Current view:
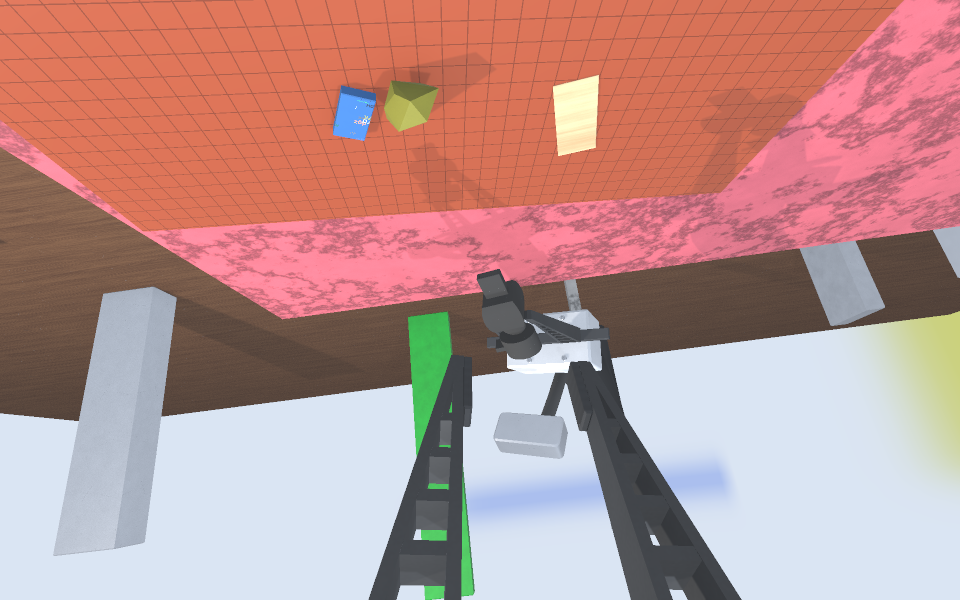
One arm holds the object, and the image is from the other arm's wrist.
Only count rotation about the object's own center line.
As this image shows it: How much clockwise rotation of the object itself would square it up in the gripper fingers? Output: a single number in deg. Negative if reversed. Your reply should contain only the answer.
9
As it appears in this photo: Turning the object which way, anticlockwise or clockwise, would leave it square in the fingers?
Clockwise
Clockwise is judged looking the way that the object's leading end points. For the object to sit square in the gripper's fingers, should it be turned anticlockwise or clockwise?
Anticlockwise
